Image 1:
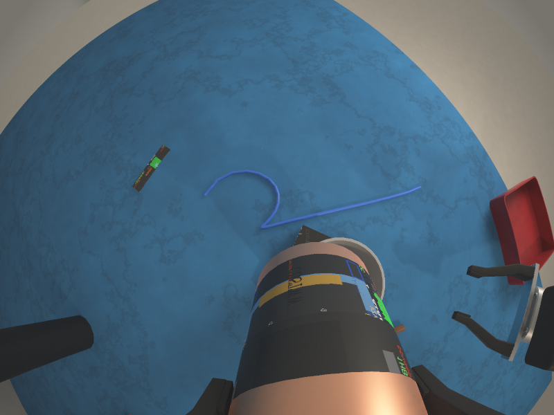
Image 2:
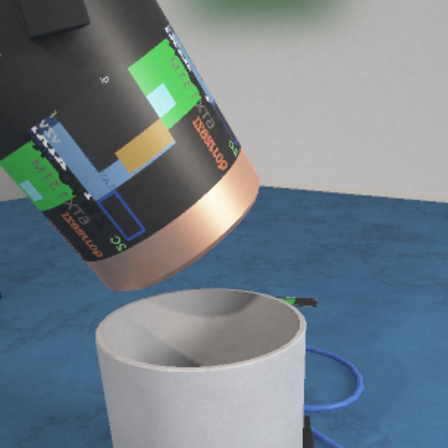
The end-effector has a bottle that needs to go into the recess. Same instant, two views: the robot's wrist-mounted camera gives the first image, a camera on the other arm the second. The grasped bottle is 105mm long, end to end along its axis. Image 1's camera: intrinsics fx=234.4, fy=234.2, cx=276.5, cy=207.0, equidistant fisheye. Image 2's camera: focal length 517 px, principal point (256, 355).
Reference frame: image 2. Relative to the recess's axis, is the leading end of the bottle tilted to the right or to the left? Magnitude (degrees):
right, 31 deg

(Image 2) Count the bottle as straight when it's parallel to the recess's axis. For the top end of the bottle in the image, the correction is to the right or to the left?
right

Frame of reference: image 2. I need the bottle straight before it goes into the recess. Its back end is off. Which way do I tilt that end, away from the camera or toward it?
Away from the camera.

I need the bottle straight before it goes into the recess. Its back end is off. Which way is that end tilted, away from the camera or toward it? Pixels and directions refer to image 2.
Toward the camera.

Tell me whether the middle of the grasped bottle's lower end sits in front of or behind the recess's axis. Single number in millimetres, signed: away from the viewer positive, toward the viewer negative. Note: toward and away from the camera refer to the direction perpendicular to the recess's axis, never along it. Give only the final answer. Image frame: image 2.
20.7

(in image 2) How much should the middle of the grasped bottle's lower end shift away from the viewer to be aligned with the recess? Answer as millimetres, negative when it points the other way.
-20.7

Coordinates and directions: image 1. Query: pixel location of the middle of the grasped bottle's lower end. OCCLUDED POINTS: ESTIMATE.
(313, 289)

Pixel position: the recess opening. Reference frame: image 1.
(339, 287)

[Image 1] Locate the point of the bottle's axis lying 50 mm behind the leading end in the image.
(321, 362)

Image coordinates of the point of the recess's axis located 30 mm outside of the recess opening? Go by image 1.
(351, 292)

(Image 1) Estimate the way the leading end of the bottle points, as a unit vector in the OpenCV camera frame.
[0.06, -0.31, 0.95]

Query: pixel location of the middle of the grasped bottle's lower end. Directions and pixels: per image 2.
(183, 232)

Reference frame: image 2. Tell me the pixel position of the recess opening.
(202, 322)

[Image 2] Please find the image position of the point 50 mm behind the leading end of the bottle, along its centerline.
(84, 95)

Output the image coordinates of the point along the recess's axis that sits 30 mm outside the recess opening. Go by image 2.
(196, 231)

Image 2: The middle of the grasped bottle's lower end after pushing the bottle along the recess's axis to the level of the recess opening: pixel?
(188, 301)

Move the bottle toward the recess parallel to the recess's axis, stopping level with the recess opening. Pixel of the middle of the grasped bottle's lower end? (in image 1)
(308, 285)
